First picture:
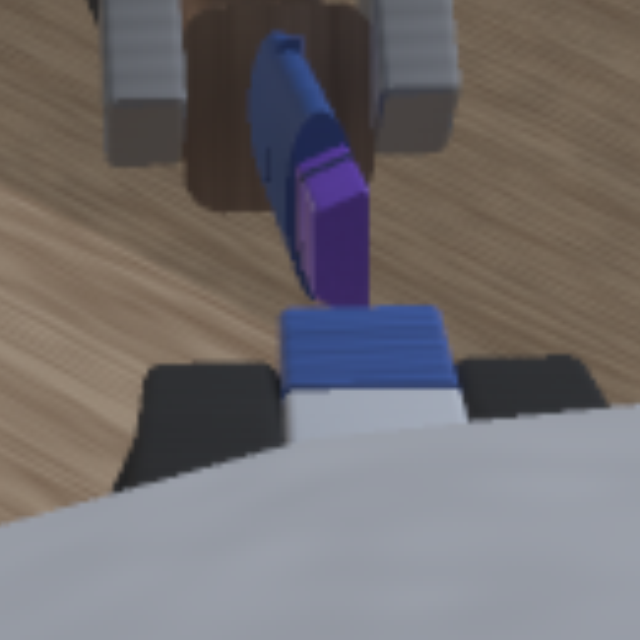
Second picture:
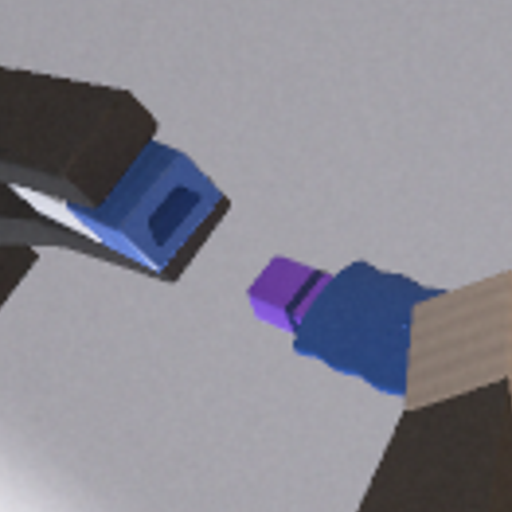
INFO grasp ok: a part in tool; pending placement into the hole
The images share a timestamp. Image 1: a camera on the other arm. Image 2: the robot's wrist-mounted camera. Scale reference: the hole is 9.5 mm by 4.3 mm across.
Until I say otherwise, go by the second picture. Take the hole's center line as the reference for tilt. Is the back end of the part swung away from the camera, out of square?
No

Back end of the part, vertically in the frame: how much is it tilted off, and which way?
2°, up

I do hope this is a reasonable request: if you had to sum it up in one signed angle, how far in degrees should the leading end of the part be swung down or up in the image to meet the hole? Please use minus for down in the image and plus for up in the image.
+2°

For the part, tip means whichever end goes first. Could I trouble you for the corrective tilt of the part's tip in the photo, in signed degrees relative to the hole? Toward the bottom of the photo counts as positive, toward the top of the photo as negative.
-2°

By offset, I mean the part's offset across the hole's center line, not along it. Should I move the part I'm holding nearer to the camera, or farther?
I should move it farther.

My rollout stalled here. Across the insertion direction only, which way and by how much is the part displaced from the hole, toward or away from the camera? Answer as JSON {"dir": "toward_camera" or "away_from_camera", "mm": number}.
{"dir": "toward_camera", "mm": 1}

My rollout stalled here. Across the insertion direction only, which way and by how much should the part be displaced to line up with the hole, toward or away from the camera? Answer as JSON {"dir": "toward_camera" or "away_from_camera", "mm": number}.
{"dir": "away_from_camera", "mm": 1}

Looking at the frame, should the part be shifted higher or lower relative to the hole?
Higher

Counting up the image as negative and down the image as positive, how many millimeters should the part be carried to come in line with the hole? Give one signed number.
-3 mm
